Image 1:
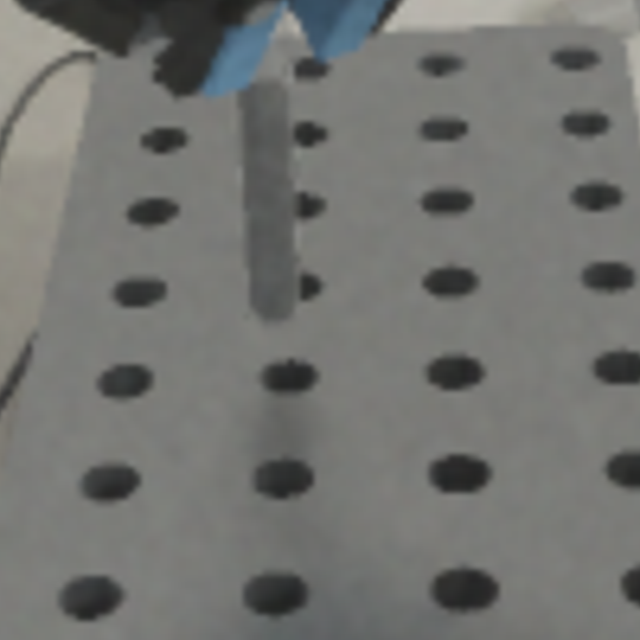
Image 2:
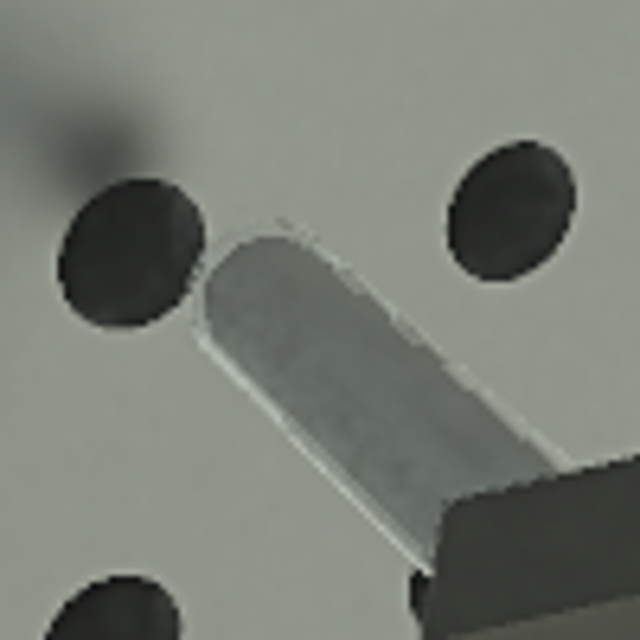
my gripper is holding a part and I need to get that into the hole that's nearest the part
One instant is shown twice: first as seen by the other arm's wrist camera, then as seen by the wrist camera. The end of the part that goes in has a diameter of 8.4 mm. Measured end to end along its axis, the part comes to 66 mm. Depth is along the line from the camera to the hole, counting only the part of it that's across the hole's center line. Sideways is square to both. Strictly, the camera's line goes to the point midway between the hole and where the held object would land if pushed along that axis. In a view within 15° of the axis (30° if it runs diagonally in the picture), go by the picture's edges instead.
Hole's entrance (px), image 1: (288, 377)
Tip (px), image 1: (274, 314)
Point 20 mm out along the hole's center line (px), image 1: (281, 263)
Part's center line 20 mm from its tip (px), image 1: (268, 198)
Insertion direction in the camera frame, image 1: [0.07, 0.73, 0.68]
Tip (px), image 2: (252, 286)
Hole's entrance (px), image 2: (133, 255)
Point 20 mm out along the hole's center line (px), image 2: (294, 400)
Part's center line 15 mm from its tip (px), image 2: (378, 406)
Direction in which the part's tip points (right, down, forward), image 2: [-0.53, -0.33, 0.78]
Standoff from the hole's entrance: 10 mm
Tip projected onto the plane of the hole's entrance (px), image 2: (177, 222)
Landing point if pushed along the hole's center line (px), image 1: (278, 367)
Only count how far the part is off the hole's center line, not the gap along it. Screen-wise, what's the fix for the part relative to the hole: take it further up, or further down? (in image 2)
Take it further down on the screen.
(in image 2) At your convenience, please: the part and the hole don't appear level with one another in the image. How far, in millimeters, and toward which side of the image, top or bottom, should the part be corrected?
Toward the bottom, 3 mm
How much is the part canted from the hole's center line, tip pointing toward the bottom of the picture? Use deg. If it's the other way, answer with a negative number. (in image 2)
-1.9
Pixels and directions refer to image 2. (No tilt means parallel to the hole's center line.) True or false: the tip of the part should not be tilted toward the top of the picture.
True
